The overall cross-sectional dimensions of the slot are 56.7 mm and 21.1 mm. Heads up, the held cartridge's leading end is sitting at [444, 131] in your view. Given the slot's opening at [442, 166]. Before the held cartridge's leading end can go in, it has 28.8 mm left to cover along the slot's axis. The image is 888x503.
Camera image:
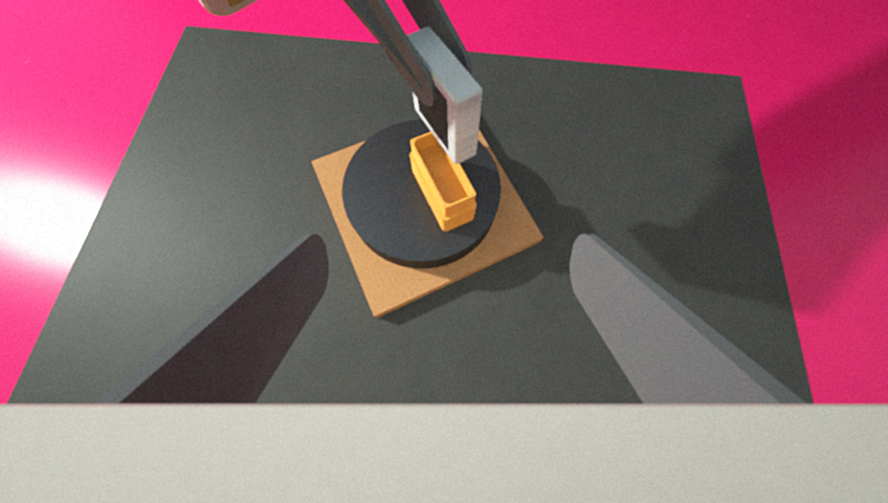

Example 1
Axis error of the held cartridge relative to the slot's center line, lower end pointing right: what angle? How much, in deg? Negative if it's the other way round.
2

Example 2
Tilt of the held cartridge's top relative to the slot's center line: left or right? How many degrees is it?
left, 2°

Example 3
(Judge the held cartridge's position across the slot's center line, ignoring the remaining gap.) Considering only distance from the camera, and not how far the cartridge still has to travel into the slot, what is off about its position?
It is too far from the camera

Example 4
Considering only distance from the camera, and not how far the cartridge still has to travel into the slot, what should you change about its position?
Move it closer to the camera

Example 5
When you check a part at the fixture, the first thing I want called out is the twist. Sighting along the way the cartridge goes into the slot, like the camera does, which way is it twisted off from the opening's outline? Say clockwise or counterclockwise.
counterclockwise

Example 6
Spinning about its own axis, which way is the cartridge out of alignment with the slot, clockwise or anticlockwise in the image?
It's out anticlockwise.

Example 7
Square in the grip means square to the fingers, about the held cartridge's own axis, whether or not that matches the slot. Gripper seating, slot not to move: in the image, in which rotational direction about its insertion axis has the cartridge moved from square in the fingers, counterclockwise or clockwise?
Clockwise

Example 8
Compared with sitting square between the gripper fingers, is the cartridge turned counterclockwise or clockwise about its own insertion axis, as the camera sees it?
Clockwise

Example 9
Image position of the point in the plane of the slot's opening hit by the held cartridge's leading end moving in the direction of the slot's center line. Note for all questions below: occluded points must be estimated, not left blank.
[444, 158]

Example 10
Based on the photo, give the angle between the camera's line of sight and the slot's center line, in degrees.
33°
